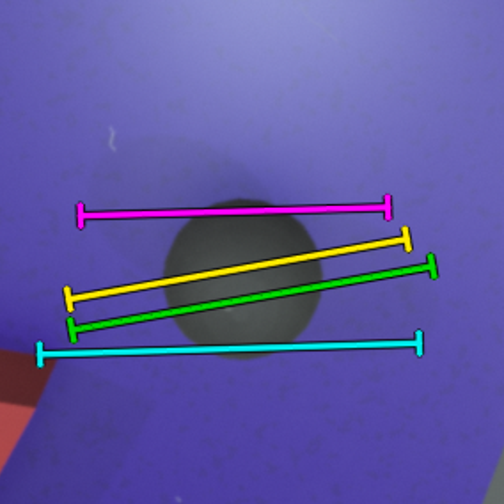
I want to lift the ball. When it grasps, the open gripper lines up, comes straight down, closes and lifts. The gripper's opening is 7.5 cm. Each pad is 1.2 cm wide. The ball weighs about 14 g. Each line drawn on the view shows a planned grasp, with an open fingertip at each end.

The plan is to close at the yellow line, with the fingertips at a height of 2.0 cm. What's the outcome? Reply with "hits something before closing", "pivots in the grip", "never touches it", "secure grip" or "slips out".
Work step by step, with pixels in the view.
Open fingertips: (68, 299) and (406, 239)
Way in: clear.
The fingers overlap it by 1.5 cm from their tips.
Width at the pads: 3.3 cm
Once gripped, the pads press on it about 10° from head-on.
Weight: about 14 g
Center of mass: (243, 278), 0.3 cm horizontally from the middle of where it's gripped
The pads can hold that.
Answer: secure grip
